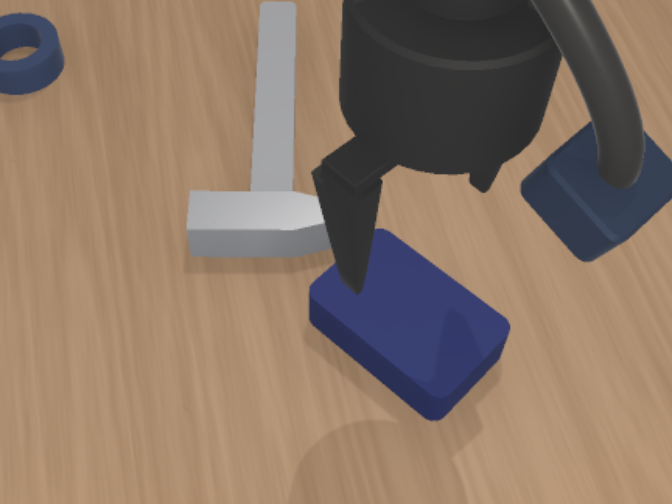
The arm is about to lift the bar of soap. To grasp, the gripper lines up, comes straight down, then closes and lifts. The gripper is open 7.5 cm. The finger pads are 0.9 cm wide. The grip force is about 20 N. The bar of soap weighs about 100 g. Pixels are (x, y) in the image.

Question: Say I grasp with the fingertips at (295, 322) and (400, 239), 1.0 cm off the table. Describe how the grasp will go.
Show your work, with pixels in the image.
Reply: Way in: clear.
The fingers overlap it by 1.5 cm from their tips.
Width at the pads: 5.6 cm
Once gripped, the pads press on it head-on.
Weight: about 100 g
Center of mass: (406, 321), 3.8 cm horizontally from the middle of where it's gripped
The pads can hold that.
Answer: It's held firmly, and lifts cleanly.
